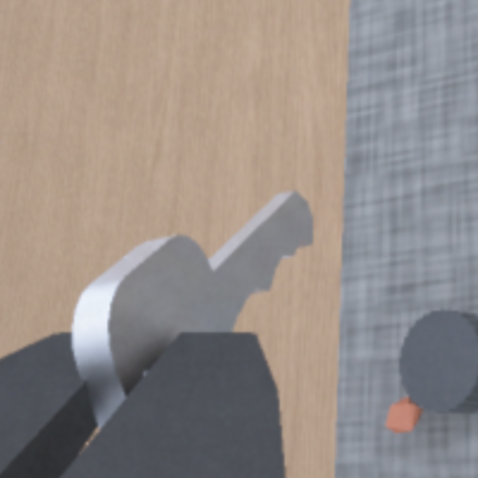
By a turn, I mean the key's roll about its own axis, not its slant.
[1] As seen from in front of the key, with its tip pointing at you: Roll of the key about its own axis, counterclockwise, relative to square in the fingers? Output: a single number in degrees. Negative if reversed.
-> -14

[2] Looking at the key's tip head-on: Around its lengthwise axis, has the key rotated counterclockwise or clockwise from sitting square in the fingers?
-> clockwise
